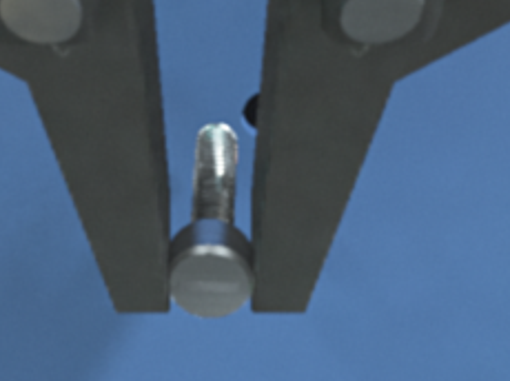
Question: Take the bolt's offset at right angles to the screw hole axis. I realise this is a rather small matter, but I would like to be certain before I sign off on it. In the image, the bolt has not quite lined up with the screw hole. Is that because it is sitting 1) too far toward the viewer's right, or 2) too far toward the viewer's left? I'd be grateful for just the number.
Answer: 2
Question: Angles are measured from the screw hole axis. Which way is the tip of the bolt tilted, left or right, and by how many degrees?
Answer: Right, 2 degrees
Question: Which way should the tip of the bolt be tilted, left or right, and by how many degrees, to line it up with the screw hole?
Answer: Left, 2 degrees
